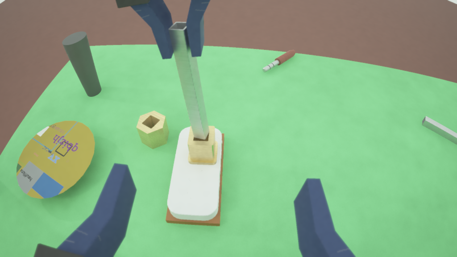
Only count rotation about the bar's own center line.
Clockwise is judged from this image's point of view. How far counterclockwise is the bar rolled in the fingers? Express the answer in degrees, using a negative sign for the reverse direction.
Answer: -16
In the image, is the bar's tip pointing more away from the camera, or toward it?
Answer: away
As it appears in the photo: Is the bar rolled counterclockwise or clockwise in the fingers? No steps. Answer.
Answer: clockwise
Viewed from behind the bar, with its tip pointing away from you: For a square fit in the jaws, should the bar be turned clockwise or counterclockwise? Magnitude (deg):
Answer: 16° counterclockwise
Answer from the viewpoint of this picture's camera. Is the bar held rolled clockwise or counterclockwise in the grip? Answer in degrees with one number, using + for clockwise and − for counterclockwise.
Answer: +16
